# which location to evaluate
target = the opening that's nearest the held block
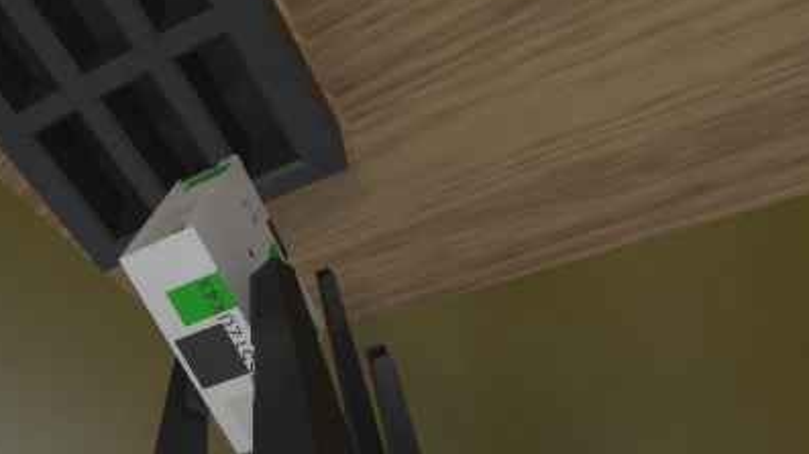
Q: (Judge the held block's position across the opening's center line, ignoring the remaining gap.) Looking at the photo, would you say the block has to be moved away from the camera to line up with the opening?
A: No
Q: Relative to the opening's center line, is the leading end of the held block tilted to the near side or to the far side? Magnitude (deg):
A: Far side, 15 degrees
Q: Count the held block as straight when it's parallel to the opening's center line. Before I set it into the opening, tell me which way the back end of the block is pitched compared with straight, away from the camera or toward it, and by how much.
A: Toward the camera by 15°
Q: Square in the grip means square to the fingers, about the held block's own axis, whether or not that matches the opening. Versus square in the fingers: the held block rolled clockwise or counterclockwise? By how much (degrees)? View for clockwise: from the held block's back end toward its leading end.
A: Clockwise, 25 degrees
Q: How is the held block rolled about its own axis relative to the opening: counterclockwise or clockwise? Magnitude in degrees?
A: Counterclockwise, 1 degree
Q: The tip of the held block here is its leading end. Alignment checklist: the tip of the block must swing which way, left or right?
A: left
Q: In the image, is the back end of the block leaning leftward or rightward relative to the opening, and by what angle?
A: Leftward, 9°
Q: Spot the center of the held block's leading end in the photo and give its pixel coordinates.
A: (252, 252)
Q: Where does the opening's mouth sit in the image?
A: (239, 114)
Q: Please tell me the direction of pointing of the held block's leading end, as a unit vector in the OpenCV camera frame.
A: [0.14, -0.48, 0.87]
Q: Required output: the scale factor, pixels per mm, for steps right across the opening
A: 3.0
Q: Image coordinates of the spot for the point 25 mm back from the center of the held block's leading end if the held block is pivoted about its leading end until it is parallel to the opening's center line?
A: (253, 316)
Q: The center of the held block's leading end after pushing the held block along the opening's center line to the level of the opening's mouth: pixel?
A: (250, 129)
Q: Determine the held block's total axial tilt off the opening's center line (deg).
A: 17 degrees
